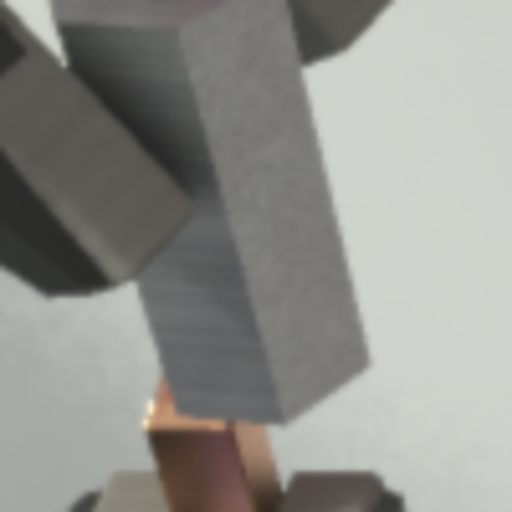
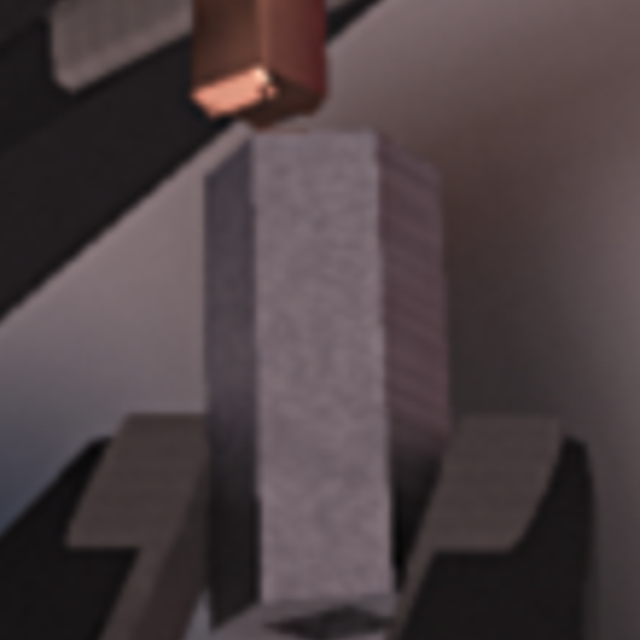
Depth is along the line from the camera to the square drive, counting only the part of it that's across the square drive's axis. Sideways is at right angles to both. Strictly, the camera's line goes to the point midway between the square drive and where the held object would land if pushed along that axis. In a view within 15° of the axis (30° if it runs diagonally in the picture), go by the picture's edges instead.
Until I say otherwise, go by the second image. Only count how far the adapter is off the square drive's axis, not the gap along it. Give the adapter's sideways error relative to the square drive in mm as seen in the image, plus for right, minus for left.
+3.7 mm
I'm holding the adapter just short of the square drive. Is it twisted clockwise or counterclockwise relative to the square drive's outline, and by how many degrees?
Clockwise, 8 degrees.
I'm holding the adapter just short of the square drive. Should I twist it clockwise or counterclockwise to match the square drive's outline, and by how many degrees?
Counterclockwise, 8 degrees.
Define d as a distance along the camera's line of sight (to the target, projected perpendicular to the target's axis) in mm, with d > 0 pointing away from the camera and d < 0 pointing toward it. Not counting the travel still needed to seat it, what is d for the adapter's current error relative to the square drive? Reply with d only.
4.1
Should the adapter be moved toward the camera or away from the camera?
toward the camera
